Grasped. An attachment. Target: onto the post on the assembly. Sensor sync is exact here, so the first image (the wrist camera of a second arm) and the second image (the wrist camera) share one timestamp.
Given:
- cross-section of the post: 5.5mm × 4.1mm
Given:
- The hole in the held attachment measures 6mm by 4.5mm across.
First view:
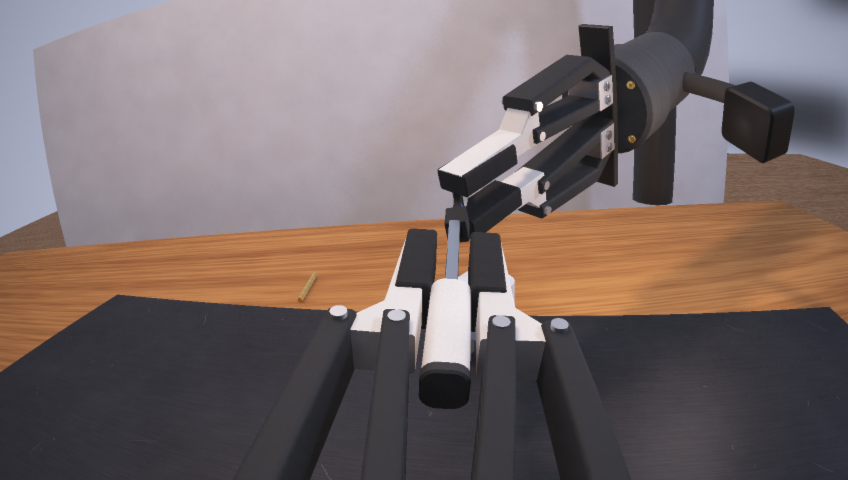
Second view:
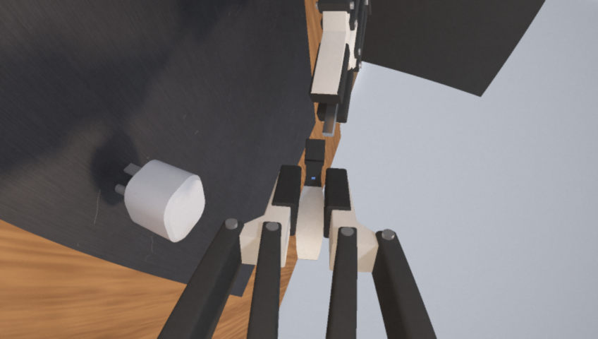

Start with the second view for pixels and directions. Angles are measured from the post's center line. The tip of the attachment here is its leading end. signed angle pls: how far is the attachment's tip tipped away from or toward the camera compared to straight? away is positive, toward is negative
+2°

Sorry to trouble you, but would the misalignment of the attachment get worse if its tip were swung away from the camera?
Yes

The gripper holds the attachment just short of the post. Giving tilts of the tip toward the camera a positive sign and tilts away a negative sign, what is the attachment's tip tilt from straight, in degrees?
-2°

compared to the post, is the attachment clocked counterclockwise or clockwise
clockwise

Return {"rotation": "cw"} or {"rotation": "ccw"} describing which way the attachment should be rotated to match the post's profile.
{"rotation": "ccw"}

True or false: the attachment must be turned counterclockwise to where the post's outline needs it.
True

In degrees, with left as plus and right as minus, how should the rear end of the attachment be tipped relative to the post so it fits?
+7°

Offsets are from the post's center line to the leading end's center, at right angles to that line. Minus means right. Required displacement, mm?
-5.5 mm

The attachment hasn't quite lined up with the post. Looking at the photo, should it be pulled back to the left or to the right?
It should be pulled back to the right.

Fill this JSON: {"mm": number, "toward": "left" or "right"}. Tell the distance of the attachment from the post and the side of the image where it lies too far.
{"mm": 5.5, "toward": "left"}
